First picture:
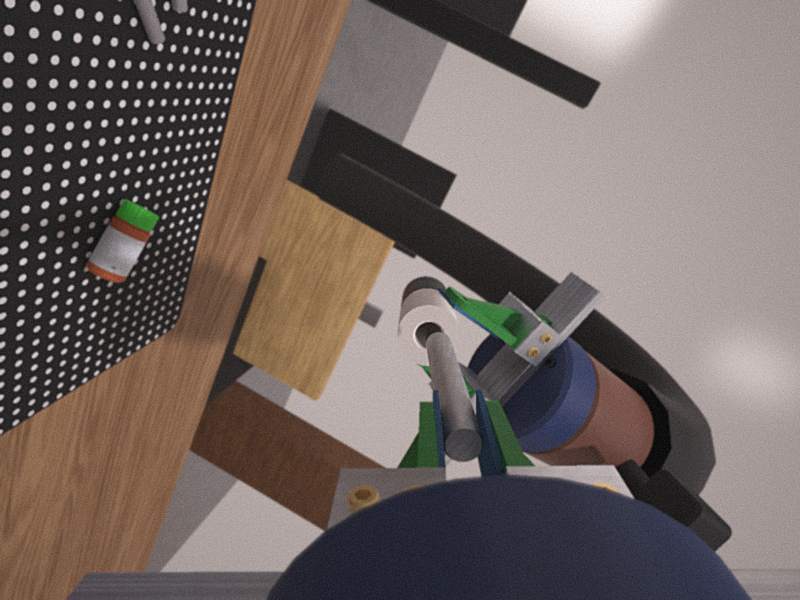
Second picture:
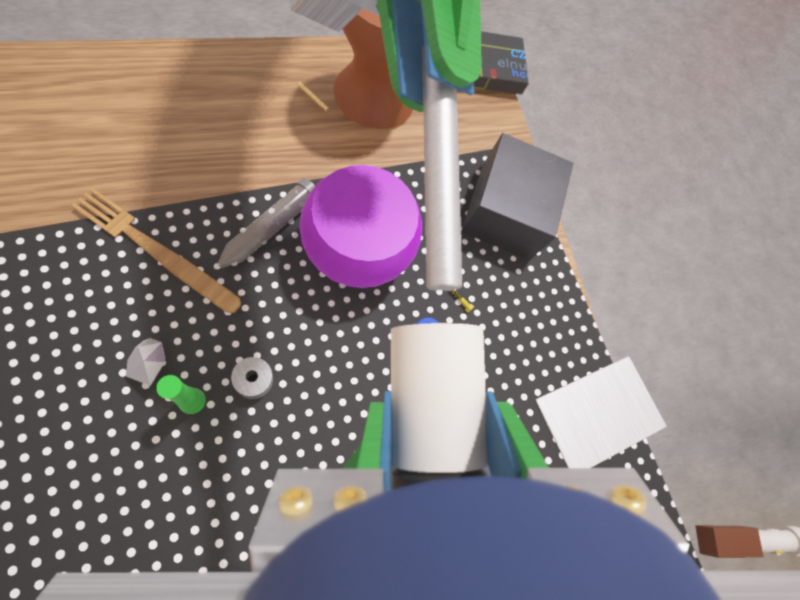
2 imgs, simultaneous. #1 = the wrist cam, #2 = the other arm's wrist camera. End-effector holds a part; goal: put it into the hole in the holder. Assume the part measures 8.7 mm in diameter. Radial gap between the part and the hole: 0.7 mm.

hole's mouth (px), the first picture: (428, 335)
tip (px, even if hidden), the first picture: (438, 344)
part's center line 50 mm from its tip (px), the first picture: (456, 414)
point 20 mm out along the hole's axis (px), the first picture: (430, 353)
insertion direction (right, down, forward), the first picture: [0.03, -0.21, 0.98]
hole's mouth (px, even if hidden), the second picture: (436, 329)
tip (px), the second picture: (444, 288)
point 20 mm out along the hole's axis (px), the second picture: (435, 251)
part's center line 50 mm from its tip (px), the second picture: (439, 97)
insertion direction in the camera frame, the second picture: [0.00, 0.98, -0.18]
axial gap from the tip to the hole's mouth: 9.9 mm
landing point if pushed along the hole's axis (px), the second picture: (445, 328)
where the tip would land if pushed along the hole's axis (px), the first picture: (437, 335)

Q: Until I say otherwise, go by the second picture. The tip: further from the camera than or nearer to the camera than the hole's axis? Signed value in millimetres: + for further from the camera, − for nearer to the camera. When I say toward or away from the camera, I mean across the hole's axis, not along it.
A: -2.2

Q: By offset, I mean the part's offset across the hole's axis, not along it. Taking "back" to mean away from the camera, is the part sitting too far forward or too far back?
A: too far forward

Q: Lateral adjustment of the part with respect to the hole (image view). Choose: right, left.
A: Left

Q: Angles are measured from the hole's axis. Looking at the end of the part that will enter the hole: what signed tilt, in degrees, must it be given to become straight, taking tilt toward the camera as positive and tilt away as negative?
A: 3°

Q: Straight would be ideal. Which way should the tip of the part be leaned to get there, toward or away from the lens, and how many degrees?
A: Toward the lens, 3°
